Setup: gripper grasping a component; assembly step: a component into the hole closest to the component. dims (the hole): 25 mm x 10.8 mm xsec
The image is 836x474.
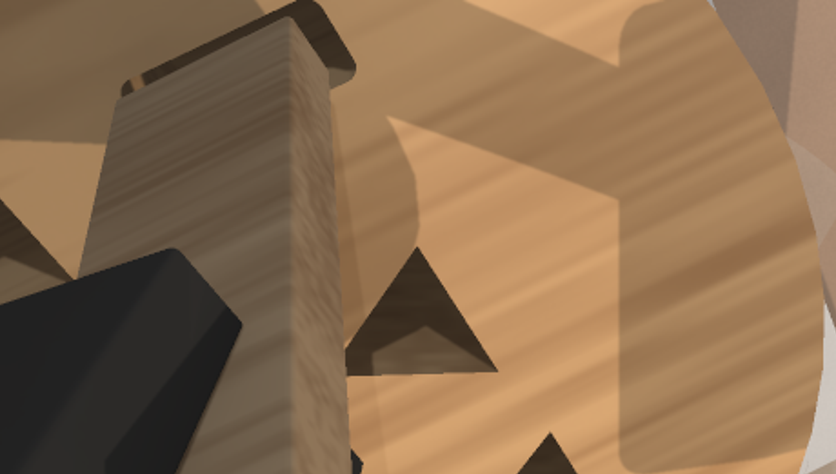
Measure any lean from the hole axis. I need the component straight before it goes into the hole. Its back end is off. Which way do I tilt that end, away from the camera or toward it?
Toward the camera.
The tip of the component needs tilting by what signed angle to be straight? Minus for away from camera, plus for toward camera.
-3°
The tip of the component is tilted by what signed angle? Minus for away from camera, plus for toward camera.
+3°
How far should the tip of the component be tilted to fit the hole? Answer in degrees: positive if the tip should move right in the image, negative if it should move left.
-2°
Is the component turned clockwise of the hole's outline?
No.
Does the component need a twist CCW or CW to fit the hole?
It needs a 2° twist CW.
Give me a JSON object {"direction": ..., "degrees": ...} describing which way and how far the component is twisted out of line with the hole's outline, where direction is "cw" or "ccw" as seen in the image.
{"direction": "ccw", "degrees": 2}
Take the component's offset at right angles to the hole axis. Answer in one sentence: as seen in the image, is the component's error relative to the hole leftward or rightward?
Its error is leftward.
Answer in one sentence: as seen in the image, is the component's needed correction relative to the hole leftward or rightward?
Its needed correction is rightward.
